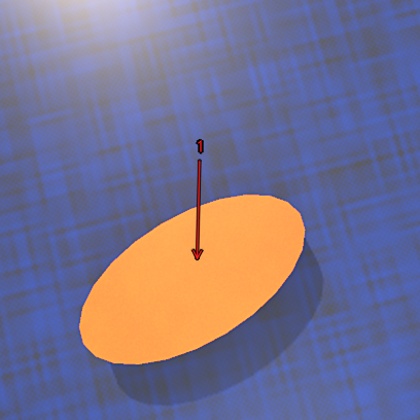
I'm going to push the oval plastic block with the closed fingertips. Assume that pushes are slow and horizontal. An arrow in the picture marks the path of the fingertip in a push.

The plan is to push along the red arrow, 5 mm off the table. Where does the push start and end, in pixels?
From [199, 160] to [197, 258]

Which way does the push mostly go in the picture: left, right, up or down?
down

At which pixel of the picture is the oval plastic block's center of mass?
[196, 278]

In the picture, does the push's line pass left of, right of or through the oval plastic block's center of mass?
Through it

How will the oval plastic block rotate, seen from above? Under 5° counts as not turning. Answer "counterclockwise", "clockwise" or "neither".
neither
